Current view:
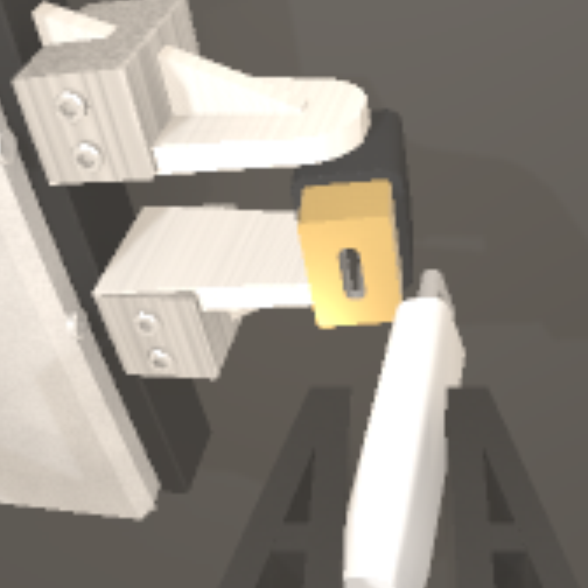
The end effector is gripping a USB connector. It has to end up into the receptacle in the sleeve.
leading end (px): (439, 293)
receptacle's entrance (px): (352, 274)
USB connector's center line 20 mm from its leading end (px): (415, 408)
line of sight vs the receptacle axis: 39°
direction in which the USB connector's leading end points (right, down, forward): [0.16, -0.74, 0.65]
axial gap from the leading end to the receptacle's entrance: 2 mm
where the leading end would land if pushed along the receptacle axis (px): (438, 284)

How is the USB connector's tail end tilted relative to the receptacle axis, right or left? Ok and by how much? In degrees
9° left

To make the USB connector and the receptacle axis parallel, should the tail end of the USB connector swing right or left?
right

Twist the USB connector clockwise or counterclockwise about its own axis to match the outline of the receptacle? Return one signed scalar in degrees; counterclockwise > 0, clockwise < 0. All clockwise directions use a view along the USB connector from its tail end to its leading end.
-12

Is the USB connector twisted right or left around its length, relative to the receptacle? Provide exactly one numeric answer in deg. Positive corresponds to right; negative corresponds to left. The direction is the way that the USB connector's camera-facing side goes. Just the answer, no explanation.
-12

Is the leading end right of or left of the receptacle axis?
right

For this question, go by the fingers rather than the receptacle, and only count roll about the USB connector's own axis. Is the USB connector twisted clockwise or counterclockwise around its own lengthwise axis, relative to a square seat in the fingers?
counterclockwise

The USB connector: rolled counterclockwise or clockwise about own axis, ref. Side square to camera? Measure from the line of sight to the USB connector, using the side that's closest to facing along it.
counterclockwise

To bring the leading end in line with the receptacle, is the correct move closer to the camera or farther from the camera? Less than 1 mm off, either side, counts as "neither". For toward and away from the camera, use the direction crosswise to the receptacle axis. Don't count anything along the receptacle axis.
closer

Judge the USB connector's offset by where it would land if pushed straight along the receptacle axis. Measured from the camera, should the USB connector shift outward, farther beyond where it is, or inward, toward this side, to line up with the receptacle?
Inward
